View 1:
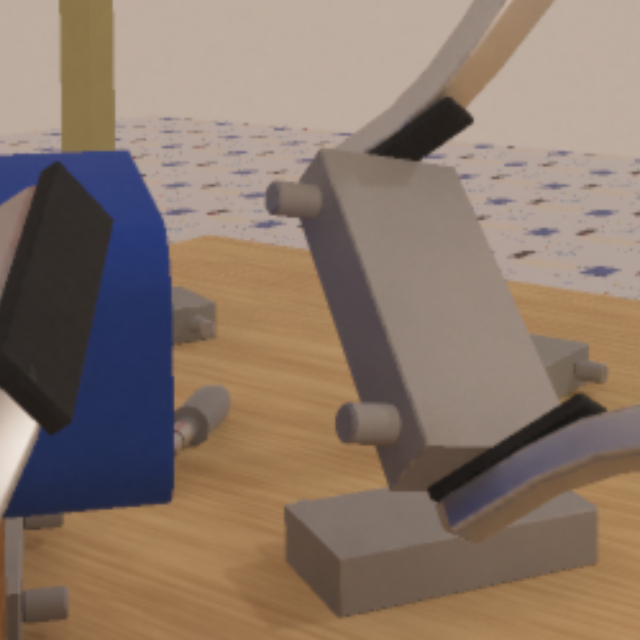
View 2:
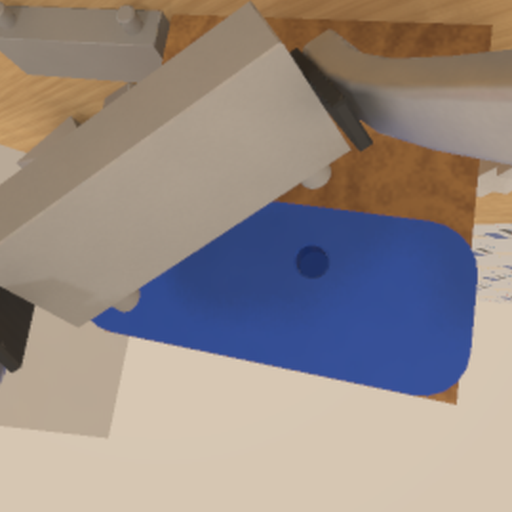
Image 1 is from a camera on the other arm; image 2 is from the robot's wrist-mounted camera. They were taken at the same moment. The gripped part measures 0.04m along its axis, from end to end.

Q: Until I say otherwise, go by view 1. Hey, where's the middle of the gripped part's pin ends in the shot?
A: (305, 302)
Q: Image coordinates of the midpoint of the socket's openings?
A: (139, 316)
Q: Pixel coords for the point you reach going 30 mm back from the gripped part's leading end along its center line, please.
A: (451, 314)
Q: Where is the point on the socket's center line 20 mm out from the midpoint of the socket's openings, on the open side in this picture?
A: (258, 308)
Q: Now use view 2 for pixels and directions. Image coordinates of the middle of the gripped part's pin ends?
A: (219, 239)
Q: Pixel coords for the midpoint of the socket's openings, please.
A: (215, 245)
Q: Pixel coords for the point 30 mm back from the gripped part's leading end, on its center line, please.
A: (138, 166)
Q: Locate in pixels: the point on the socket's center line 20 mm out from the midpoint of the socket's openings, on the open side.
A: (194, 229)
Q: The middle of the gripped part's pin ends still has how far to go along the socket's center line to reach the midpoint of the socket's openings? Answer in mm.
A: 27 mm
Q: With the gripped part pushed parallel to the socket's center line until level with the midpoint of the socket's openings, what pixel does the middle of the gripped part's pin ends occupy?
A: (244, 260)
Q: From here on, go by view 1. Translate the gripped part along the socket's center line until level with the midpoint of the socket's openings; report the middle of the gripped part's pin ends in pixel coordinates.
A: (143, 312)
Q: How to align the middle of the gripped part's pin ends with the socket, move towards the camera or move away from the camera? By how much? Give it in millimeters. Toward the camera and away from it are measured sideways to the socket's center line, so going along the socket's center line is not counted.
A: away, 8 mm
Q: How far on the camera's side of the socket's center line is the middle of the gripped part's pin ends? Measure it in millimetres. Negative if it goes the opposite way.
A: 8
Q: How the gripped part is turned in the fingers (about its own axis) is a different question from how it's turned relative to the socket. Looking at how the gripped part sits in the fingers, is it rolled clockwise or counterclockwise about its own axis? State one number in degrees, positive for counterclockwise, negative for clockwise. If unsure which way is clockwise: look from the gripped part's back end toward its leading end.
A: 0
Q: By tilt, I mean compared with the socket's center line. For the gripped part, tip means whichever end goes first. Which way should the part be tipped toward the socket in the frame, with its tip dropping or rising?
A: dropping
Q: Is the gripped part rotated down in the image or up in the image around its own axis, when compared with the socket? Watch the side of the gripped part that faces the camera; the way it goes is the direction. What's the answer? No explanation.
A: down
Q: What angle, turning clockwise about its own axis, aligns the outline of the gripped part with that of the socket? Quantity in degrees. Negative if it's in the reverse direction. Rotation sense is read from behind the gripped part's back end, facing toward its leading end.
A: 39
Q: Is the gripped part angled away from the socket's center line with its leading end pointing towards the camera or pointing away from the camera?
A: towards
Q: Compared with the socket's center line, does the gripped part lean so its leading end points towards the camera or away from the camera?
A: towards
